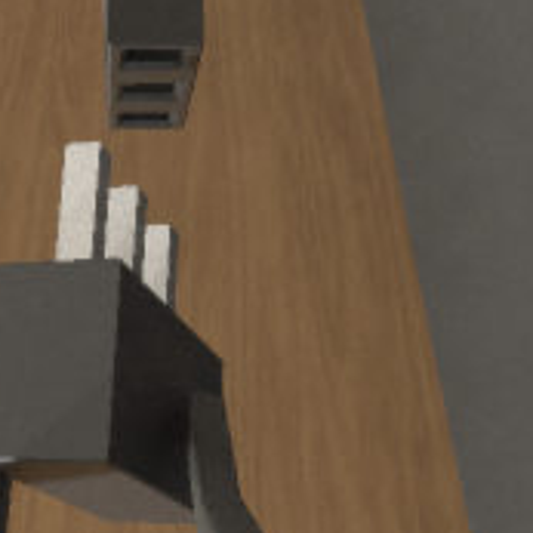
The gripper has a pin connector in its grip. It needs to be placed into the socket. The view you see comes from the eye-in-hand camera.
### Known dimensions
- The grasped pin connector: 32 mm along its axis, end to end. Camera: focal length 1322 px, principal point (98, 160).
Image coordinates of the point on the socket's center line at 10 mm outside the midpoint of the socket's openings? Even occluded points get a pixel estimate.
(152, 181)

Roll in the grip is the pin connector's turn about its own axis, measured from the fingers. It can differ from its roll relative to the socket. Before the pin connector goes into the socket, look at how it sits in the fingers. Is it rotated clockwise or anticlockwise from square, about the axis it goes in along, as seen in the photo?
It's rotated anticlockwise from square.

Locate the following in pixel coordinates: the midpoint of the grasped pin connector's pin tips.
(126, 193)

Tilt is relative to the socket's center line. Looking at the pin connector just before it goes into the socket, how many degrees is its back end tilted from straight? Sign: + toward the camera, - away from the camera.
+10°

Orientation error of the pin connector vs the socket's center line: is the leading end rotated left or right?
Right

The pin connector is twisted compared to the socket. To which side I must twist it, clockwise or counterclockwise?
Clockwise

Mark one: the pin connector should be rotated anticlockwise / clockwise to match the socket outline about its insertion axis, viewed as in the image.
clockwise

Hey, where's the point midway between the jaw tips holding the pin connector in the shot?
(100, 414)

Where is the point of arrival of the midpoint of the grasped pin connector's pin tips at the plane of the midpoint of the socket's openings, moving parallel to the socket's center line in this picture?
(124, 92)

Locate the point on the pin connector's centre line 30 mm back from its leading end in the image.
(108, 473)

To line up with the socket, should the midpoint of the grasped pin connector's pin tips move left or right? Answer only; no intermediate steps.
Right

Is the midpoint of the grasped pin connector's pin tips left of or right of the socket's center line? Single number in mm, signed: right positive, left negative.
-3

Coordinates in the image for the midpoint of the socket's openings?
(150, 92)

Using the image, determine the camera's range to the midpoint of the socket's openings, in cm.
14.6 cm

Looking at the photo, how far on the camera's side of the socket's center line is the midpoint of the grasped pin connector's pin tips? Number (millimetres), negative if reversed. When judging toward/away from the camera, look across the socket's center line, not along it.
0

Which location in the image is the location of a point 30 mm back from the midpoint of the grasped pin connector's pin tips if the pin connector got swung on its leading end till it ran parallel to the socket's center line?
(133, 478)

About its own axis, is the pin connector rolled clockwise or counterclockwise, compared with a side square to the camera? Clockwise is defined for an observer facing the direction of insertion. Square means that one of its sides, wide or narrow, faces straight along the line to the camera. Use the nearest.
Counterclockwise

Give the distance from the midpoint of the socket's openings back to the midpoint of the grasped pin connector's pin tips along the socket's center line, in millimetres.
11 mm
